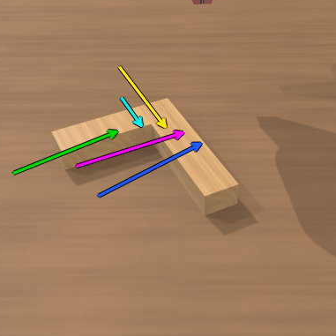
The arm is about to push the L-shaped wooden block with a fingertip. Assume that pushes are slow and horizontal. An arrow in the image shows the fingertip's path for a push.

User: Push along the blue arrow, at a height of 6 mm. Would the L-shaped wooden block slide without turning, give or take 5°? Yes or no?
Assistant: No
